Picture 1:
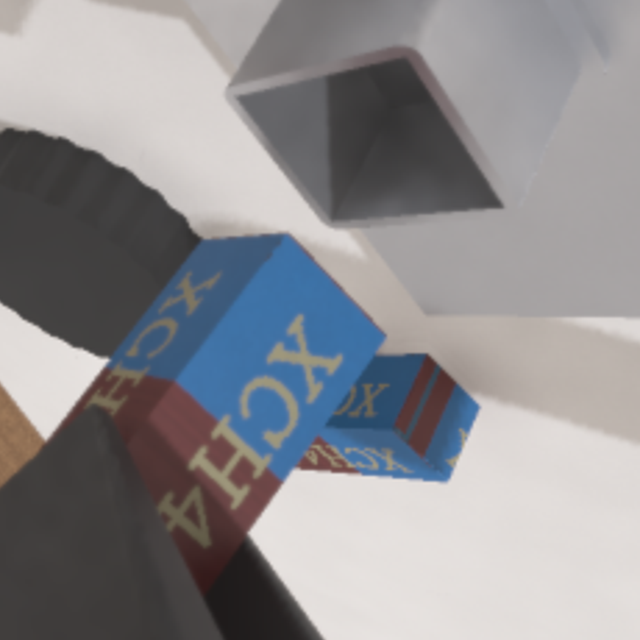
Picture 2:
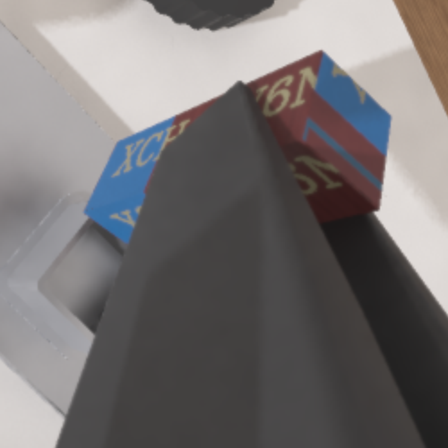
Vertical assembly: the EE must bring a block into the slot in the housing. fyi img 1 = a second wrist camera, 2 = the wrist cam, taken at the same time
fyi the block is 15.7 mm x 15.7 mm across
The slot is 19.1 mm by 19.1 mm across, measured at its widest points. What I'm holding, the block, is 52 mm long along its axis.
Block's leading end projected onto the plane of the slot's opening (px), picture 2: x=111, y=202
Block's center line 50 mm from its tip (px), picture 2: x=341, y=129
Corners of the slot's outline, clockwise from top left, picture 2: x=108, y=203, x=171, y=268, x=114, y=354, x=43, y=284
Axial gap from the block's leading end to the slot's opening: 8.8 mm
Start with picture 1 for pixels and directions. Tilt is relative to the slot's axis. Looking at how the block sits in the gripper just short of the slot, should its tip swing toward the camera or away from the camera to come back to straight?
Its tip should swing 7° away from the camera.
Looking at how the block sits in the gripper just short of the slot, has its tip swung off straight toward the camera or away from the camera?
Its tip has swung 7° toward the camera.
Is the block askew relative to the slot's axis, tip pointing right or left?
Right
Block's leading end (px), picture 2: x=131, y=199
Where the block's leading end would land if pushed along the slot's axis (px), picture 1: x=325, y=220
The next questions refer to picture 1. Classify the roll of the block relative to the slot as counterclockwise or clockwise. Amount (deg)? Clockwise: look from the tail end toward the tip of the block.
Counterclockwise, 11 degrees
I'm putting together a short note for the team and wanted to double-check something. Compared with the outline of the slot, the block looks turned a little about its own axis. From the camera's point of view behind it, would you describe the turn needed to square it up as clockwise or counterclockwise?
Clockwise
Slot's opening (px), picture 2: x=110, y=276
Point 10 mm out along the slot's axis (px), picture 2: x=134, y=278
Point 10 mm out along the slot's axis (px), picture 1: x=321, y=229
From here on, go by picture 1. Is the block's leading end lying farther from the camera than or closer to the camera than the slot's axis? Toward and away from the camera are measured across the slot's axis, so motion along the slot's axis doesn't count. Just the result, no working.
Farther
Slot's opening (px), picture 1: x=364, y=149
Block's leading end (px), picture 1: x=291, y=283
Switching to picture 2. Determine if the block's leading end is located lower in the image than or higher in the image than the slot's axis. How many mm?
Higher, 13.8 mm
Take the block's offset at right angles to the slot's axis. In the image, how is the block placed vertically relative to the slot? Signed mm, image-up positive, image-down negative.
+13.8 mm
